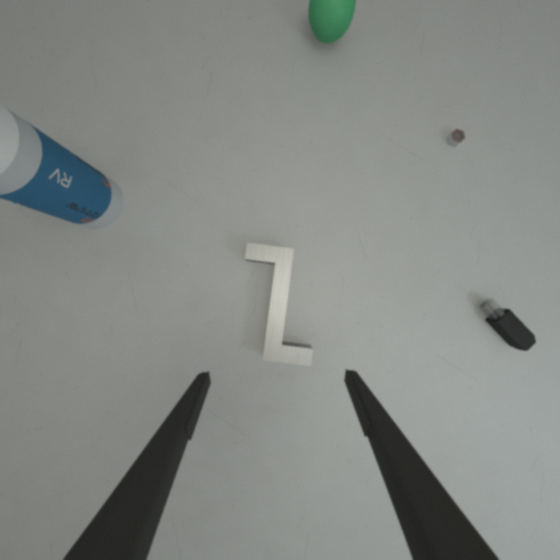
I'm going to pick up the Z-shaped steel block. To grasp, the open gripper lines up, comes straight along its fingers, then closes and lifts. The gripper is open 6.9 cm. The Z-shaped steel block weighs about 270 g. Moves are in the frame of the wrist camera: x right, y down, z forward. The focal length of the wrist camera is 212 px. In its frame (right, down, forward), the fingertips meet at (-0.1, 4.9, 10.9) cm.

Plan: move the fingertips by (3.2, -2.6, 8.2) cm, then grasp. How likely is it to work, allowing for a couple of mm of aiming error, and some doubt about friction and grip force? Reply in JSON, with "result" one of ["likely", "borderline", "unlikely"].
{"result": "unlikely"}

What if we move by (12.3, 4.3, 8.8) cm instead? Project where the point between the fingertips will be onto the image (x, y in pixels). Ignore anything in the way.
(410, 378)

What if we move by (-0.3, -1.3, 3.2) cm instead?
(274, 334)

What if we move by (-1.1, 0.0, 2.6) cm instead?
(260, 357)

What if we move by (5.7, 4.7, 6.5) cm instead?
(348, 396)

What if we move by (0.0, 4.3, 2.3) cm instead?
(278, 427)

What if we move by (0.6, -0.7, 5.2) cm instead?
(285, 335)

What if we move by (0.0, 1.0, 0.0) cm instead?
(277, 395)

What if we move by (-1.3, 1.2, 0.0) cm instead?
(251, 399)
